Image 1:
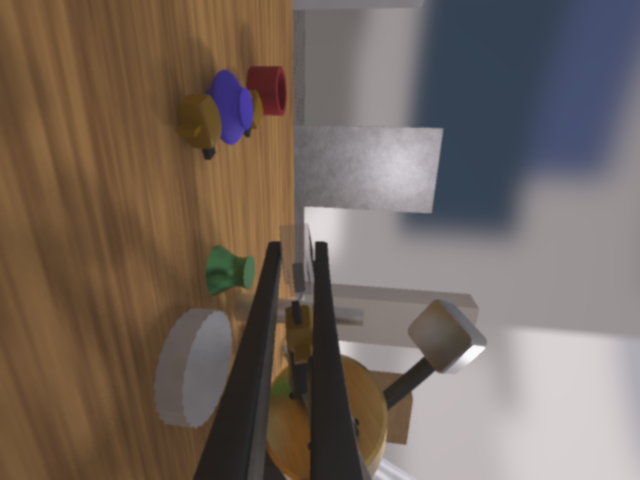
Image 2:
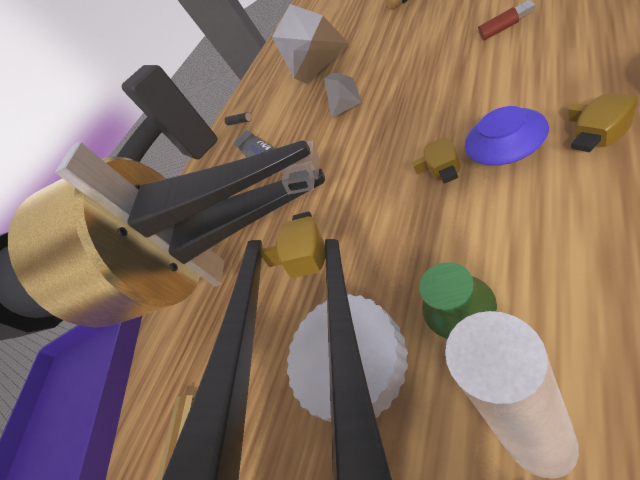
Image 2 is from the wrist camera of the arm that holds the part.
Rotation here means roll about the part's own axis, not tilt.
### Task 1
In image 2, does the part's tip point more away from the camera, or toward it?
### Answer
Away
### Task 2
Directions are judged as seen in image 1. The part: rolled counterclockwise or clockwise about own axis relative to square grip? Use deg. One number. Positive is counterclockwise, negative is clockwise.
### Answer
-17.7
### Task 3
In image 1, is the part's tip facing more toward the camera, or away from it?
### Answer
Toward
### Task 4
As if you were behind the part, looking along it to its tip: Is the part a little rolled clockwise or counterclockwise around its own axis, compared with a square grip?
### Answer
Counterclockwise
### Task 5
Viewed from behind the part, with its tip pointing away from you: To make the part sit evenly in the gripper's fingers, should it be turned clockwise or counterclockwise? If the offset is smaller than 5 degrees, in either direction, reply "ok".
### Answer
Clockwise
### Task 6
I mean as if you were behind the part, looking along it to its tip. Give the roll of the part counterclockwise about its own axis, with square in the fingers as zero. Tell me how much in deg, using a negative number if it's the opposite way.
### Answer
17.7
